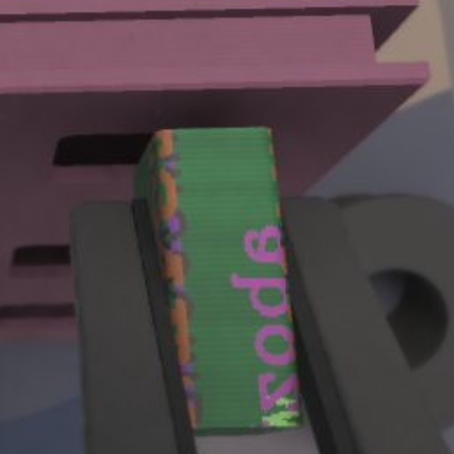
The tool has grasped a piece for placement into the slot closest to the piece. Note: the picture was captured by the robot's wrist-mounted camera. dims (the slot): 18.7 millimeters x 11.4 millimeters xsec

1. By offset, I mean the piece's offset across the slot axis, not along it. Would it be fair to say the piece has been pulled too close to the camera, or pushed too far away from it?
pulled

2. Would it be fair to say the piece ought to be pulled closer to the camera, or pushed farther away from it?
pushed

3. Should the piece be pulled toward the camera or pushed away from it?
pushed

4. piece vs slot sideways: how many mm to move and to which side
8 mm, left
